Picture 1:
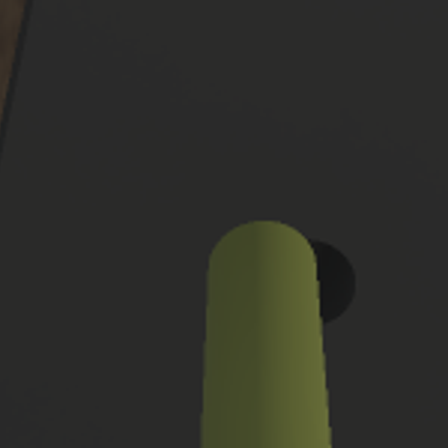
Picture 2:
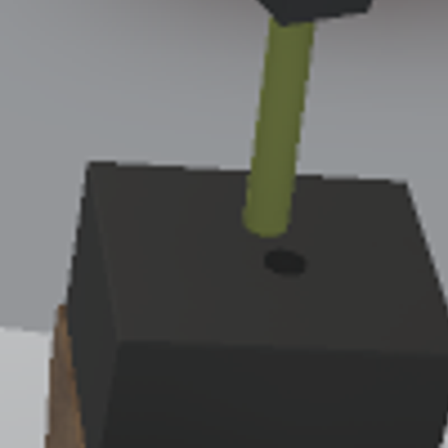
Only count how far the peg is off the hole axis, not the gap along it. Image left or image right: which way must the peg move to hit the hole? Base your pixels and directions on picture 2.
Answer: Image right
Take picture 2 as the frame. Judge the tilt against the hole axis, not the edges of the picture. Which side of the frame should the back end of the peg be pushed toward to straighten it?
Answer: Right
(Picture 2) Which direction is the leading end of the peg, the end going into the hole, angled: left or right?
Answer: right
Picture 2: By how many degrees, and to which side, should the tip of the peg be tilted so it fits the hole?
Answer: 4° to the left
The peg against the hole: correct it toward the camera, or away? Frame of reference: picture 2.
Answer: away
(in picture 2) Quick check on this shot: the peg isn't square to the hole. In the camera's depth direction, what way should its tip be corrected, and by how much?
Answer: Away from the camera, 4°
